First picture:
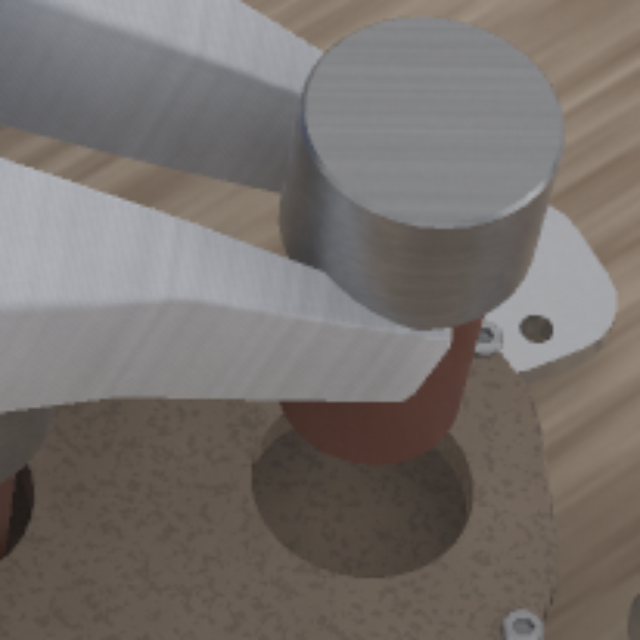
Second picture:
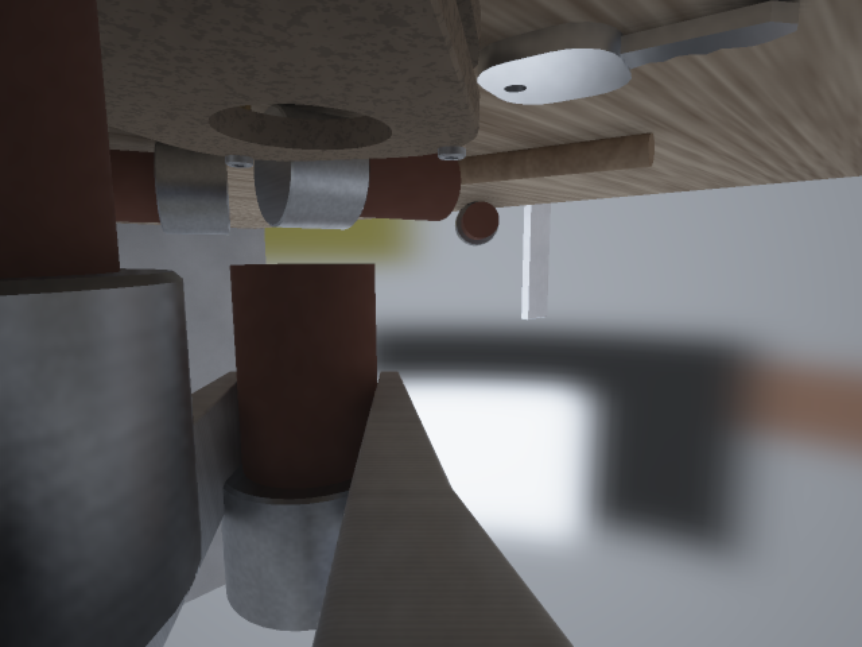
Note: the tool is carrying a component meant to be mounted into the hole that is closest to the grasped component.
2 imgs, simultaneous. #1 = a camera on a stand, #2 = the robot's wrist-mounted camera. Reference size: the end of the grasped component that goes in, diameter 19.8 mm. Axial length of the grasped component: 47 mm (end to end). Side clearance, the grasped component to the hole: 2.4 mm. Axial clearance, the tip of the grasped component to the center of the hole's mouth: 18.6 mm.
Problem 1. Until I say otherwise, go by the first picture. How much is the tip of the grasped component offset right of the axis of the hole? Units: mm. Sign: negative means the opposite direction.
-2

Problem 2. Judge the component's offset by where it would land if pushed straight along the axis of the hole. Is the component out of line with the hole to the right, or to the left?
left
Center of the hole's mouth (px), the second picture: [304, 130]
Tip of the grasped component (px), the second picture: [304, 264]
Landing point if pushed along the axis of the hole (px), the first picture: [345, 482]
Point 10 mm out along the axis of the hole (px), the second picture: [307, 203]
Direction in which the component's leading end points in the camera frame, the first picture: [-0.04, 0.51, 0.86]
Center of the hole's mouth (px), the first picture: [362, 483]
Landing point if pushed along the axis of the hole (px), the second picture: [300, 127]
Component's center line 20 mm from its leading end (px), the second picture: [310, 400]
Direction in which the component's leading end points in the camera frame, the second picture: [-0.01, -0.99, -0.14]
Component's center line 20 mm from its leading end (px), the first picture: [394, 278]

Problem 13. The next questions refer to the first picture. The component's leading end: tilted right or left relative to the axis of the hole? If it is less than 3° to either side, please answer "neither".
neither
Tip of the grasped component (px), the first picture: [368, 388]

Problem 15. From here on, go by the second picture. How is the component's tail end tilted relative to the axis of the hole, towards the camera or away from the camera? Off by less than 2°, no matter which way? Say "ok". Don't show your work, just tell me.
ok
